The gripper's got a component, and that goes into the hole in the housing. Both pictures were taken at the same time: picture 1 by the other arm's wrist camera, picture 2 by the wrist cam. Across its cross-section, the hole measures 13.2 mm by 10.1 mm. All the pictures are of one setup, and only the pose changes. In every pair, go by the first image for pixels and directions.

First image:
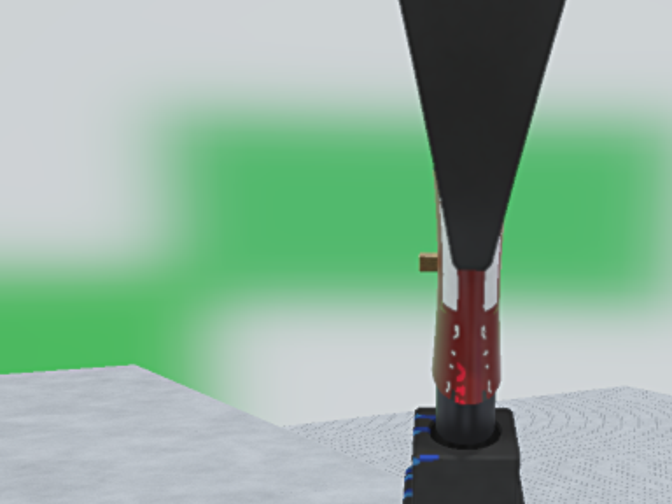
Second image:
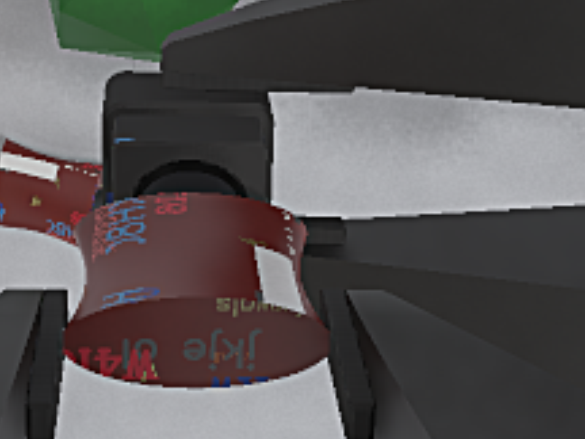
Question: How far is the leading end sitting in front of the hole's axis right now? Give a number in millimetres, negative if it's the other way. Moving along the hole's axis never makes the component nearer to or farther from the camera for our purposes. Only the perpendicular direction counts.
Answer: 0

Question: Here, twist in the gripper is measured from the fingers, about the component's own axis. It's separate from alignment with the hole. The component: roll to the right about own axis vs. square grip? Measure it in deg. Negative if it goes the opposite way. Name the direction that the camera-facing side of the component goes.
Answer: 0

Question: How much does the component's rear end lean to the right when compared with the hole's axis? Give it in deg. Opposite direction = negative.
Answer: 0

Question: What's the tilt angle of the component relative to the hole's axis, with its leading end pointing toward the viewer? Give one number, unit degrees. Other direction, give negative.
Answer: 0

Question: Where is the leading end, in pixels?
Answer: x=465, y=428

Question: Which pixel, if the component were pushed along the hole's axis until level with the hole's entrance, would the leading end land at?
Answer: x=465, y=429

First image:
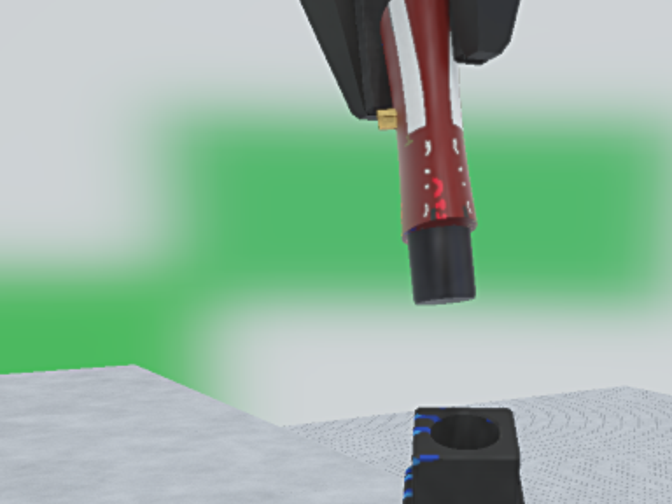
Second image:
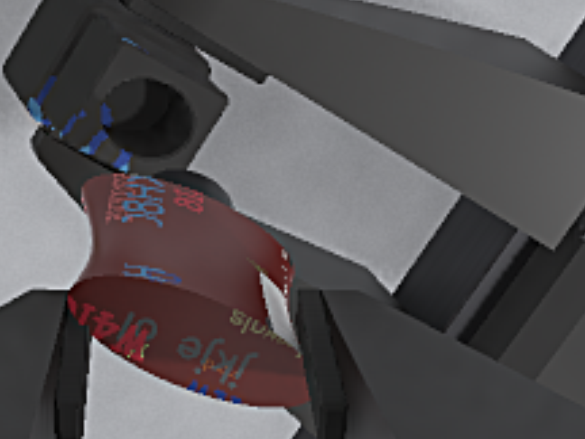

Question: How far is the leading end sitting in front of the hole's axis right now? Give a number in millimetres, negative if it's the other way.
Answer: 0

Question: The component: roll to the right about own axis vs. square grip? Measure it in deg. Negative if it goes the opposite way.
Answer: -25

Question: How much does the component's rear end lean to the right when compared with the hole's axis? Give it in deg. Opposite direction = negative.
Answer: -7

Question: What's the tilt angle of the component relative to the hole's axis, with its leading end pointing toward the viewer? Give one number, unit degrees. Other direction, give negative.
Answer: 20

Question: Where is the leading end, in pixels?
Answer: x=445, y=301

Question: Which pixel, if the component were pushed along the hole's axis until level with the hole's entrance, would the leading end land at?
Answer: x=443, y=429

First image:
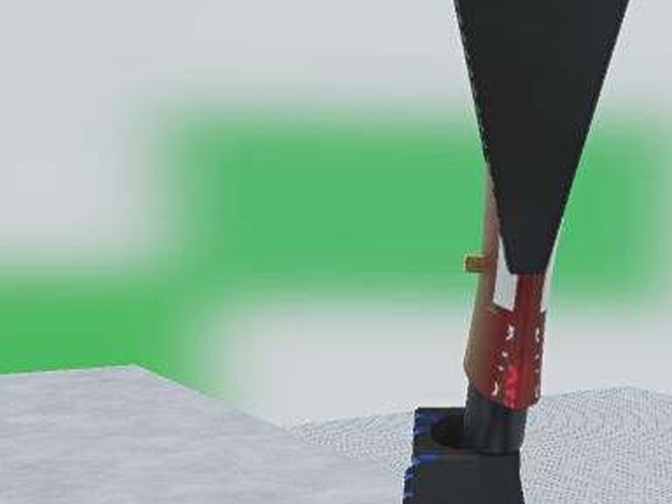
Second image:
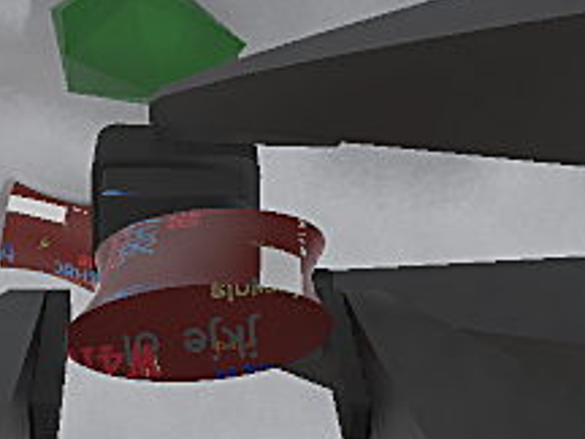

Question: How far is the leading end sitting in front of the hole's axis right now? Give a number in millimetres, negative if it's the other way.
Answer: 4

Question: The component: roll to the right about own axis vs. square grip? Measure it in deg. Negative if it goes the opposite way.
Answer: 6

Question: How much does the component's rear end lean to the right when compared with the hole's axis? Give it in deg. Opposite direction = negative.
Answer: 5

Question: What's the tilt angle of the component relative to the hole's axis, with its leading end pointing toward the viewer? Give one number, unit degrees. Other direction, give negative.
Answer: 4

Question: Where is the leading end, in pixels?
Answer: x=492, y=438

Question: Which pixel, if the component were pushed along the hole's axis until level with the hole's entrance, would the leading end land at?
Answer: x=492, y=442
